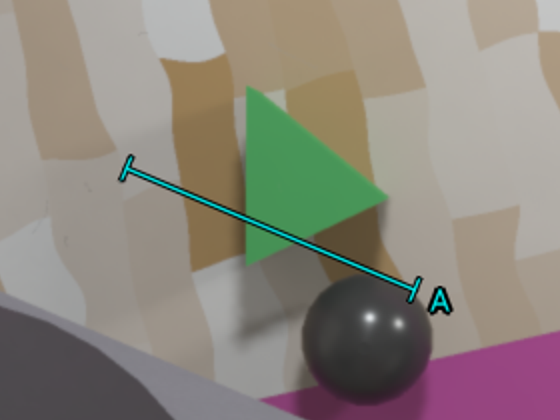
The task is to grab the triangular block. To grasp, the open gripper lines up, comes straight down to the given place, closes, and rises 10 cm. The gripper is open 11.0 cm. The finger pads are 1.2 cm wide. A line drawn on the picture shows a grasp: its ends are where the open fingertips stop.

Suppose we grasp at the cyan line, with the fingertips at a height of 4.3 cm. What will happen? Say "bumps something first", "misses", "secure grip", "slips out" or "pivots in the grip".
misses
